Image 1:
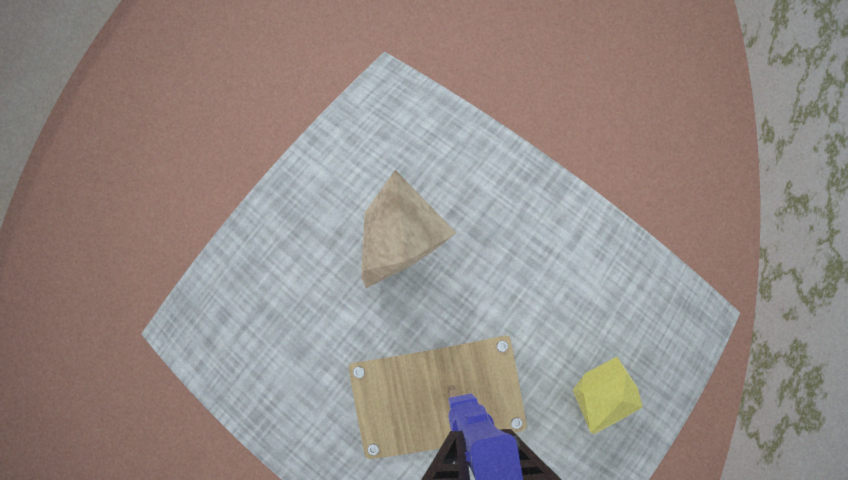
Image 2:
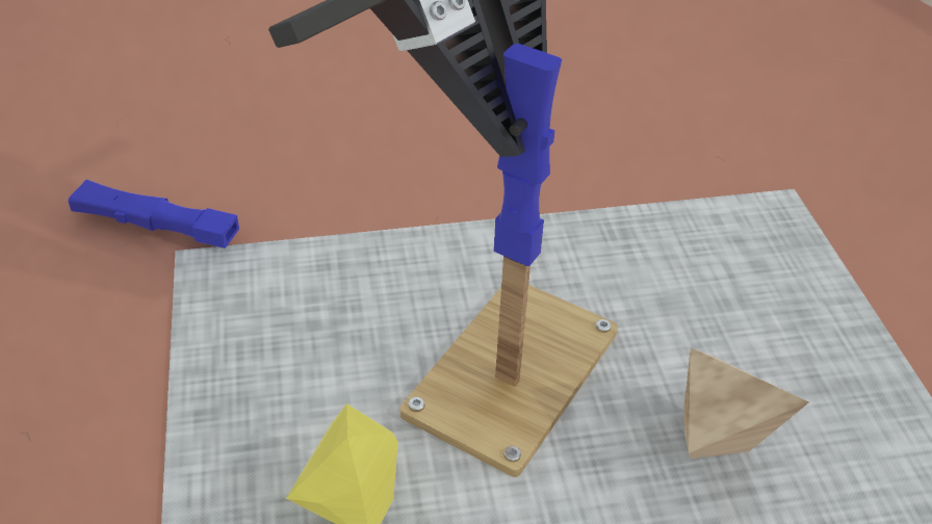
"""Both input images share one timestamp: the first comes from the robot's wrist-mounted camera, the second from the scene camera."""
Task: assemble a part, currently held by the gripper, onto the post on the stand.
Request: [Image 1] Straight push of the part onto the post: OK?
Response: Yes. It's lined up and straight, so guide it straight on.
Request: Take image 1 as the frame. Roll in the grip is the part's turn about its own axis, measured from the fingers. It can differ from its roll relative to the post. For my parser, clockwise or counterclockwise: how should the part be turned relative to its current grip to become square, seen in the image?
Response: clockwise
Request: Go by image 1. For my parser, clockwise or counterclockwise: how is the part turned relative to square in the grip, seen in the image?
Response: counterclockwise
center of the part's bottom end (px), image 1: [463, 414]
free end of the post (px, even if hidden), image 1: [462, 412]
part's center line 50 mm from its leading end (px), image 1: [479, 443]
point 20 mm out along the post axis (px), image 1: [467, 421]
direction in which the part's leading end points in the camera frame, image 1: [0.01, 0.25, 0.97]
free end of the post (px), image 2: [517, 258]
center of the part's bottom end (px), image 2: [517, 252]
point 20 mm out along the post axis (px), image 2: [520, 216]
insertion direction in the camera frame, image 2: [-0.02, 0.73, 0.68]
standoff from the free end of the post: 3.1 mm
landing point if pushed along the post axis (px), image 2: [516, 258]
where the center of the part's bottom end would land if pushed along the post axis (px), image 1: [463, 413]
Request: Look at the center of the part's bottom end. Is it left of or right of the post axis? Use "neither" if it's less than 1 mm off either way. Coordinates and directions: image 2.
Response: neither
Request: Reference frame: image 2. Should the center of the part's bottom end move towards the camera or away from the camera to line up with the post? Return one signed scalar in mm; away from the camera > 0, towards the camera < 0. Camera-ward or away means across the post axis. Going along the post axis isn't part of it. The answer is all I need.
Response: +0.1
